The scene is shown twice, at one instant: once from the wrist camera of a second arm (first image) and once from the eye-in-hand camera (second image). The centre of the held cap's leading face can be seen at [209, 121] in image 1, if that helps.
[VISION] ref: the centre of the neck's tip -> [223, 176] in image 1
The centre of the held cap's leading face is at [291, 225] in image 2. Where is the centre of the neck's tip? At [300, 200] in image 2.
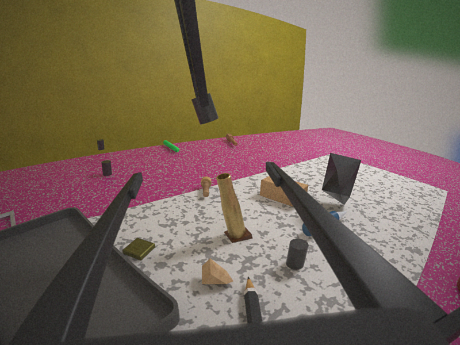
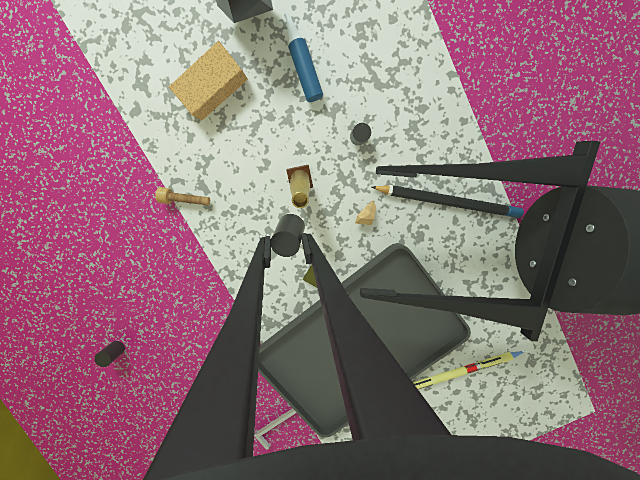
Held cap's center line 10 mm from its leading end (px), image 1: [204, 108]
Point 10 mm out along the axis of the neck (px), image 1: [220, 164]
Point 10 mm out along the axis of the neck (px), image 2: [300, 205]
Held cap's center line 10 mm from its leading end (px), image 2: [288, 234]
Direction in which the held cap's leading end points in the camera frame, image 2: [0.09, -0.50, 0.86]
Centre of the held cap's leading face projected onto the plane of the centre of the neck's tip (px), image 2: [293, 200]
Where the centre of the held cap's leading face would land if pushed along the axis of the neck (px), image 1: [222, 173]
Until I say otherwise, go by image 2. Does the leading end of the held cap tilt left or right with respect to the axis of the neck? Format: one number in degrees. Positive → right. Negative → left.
8
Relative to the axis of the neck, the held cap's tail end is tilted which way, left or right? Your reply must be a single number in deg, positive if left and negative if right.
8
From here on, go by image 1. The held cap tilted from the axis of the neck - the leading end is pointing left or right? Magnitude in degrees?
6° right
